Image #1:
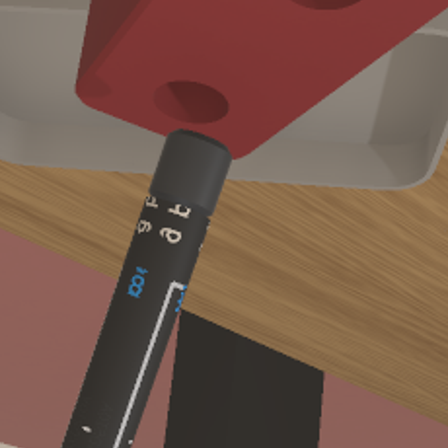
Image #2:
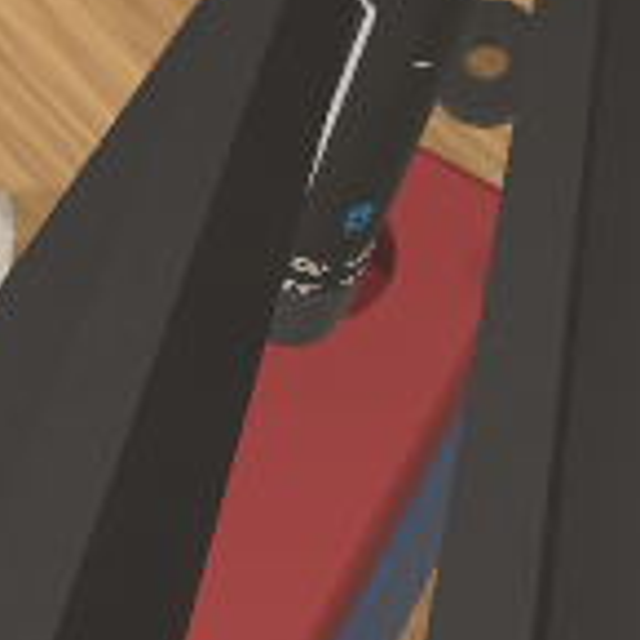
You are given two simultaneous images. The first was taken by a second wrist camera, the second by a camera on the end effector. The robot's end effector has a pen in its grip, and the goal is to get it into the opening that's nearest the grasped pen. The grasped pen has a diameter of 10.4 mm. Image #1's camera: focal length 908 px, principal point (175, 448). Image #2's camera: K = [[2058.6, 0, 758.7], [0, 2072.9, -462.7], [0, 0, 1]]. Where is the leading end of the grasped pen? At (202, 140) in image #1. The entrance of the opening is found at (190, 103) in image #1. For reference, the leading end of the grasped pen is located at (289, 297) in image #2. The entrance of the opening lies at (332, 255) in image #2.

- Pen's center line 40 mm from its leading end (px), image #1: (115, 391)
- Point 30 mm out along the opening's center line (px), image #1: (162, 282)
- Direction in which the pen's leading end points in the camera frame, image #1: [0.33, -0.94, -0.12]
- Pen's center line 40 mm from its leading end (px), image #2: (387, 52)
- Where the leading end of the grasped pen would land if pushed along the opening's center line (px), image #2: (293, 318)
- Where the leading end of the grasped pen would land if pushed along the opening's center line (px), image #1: (211, 84)

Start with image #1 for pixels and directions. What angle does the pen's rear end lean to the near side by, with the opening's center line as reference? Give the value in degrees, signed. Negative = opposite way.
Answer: -16

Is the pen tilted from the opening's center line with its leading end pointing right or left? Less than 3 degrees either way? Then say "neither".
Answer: Right

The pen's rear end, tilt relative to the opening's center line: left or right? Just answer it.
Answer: Left

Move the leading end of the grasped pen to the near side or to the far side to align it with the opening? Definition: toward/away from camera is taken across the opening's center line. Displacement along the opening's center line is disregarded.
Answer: Far side

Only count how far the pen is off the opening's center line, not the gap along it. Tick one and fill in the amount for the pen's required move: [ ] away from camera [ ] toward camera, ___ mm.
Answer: Away from camera, 6.1 mm

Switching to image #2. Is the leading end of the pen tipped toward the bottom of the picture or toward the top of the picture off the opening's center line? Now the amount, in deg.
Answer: Down, 16 degrees

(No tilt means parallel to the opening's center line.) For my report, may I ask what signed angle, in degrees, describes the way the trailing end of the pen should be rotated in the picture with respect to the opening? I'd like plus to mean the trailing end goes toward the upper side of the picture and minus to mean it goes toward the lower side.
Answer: -16°

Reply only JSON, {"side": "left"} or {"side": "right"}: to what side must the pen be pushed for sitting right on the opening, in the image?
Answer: {"side": "right"}

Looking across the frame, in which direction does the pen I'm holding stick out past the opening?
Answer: To the left.
